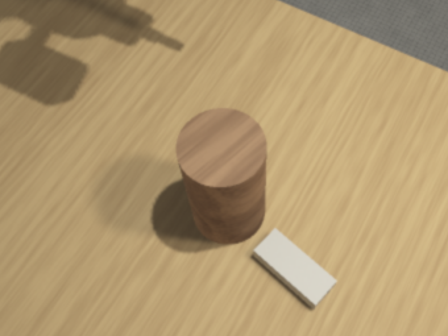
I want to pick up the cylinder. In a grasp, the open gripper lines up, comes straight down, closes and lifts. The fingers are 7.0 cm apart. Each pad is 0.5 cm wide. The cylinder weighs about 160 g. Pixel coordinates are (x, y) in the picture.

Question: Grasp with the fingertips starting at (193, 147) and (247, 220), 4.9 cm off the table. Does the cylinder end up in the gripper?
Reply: Yes.
